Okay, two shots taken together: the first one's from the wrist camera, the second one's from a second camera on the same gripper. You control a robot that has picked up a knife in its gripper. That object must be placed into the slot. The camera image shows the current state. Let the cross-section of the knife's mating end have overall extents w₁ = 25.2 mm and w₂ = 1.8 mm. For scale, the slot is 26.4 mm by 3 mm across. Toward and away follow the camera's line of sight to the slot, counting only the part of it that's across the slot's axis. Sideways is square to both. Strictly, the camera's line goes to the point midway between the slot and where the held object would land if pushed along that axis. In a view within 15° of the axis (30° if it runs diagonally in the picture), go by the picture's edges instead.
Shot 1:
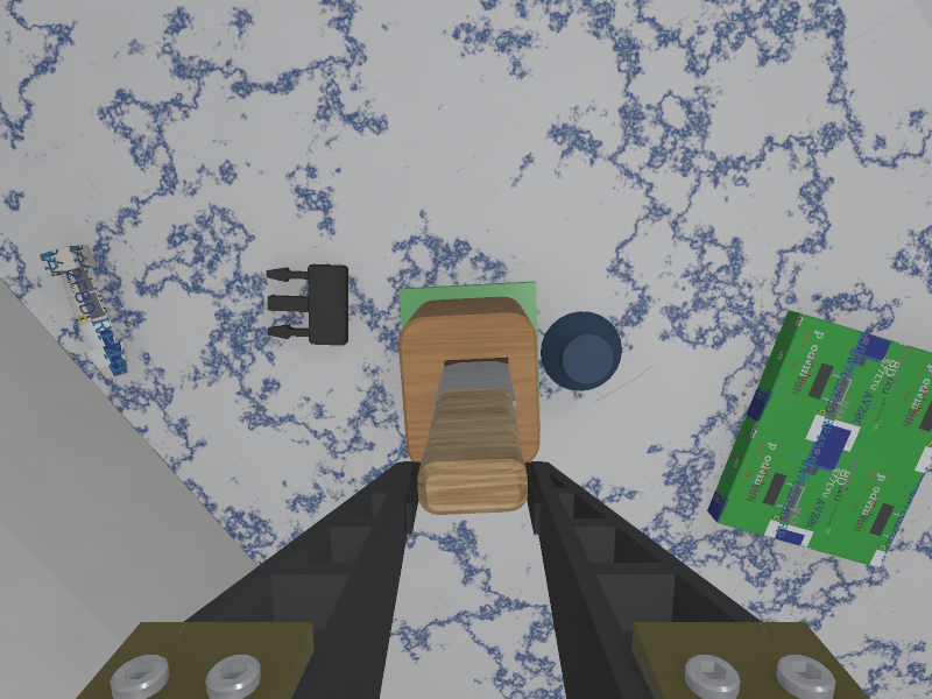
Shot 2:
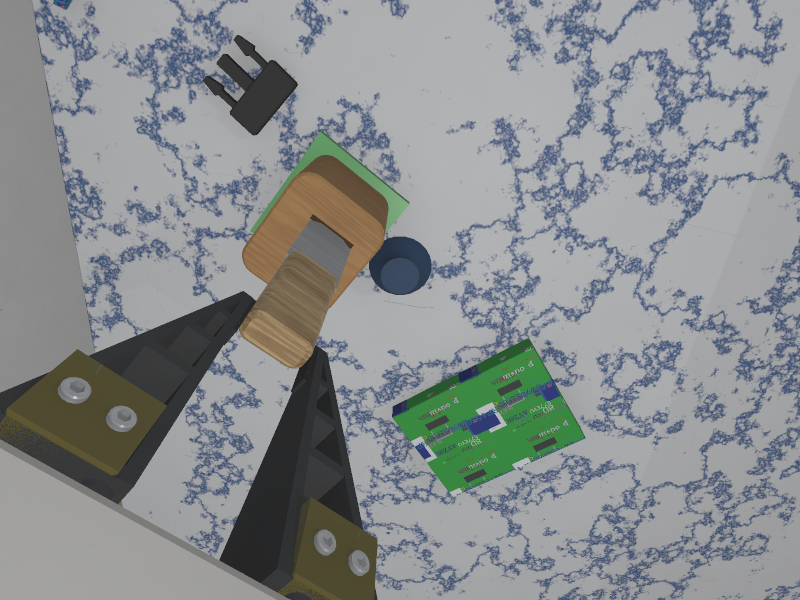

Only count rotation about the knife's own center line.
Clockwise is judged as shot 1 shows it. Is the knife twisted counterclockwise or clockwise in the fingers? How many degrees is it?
counterclockwise, 3.0°
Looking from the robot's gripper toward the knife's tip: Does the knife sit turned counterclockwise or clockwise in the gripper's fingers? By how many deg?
counterclockwise, 3.0°
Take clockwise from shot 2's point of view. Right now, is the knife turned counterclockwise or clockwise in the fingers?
counterclockwise
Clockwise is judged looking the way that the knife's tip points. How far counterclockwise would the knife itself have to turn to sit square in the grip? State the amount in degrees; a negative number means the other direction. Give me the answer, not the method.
-3.0
